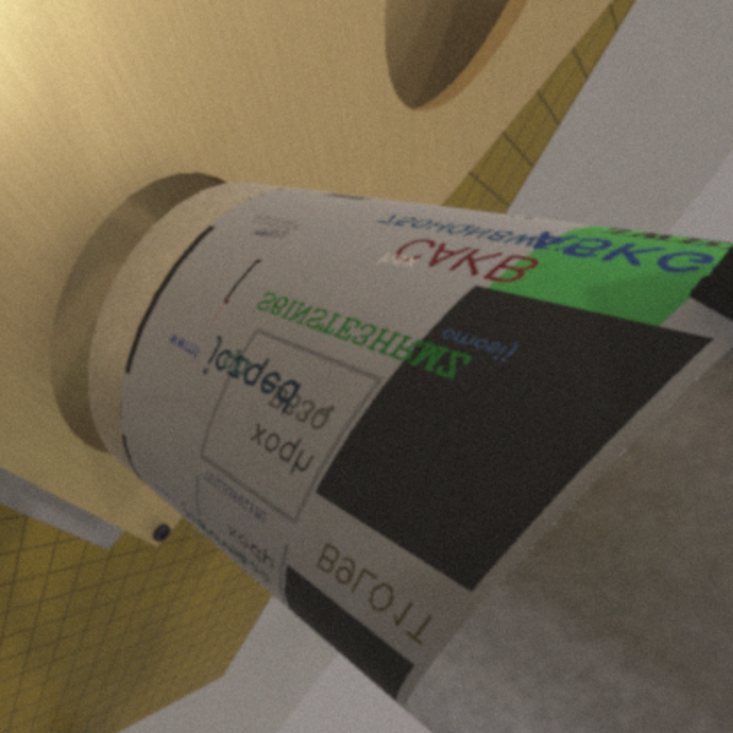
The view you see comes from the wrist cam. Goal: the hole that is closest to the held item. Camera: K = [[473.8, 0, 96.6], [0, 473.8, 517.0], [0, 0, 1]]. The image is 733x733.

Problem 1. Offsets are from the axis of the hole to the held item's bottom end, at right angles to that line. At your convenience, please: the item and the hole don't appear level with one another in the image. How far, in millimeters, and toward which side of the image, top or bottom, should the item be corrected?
Toward the bottom, 1 mm
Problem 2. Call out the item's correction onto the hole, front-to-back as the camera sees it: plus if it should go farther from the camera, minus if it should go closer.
-1 mm
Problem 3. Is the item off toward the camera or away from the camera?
away from the camera
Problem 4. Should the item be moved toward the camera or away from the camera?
toward the camera
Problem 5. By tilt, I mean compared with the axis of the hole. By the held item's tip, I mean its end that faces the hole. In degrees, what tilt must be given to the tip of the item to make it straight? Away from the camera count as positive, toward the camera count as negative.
-3°
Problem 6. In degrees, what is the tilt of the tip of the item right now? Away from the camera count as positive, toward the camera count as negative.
+3°
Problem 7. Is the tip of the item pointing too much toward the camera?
No
